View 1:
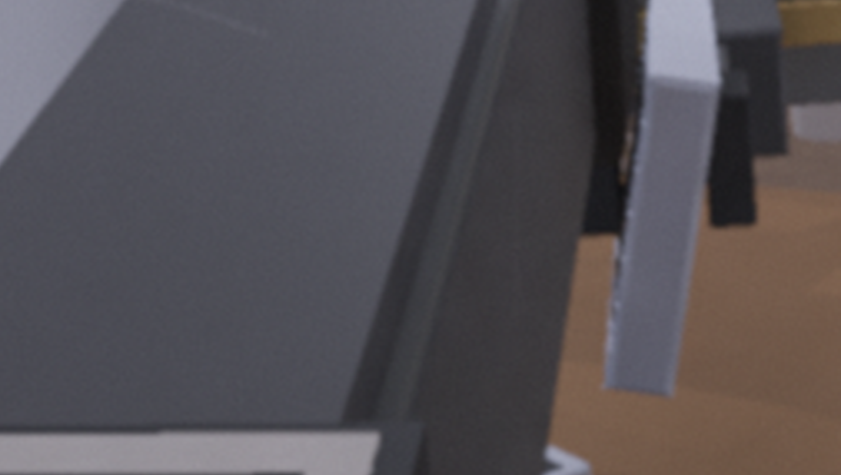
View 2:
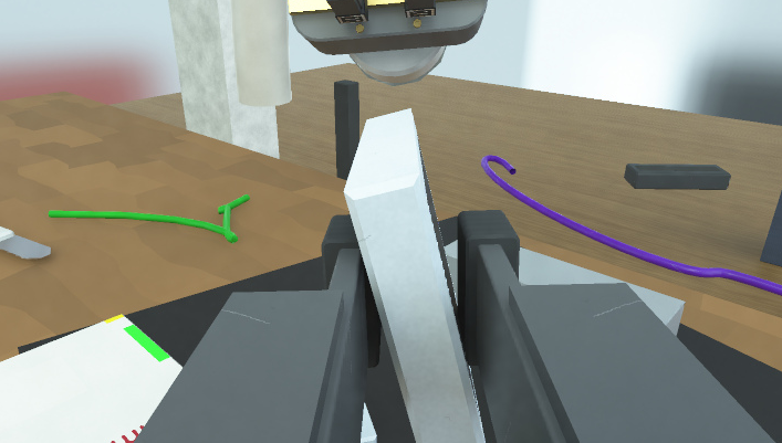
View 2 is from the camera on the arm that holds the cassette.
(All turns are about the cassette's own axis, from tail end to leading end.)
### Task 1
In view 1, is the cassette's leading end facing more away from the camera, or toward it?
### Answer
Toward
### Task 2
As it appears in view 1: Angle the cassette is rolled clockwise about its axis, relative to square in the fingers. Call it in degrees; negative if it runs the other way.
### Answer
12
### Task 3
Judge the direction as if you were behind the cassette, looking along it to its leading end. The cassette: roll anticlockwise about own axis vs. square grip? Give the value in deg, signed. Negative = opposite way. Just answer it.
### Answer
12
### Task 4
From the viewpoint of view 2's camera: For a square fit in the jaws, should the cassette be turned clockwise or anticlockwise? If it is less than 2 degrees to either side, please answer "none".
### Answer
Clockwise
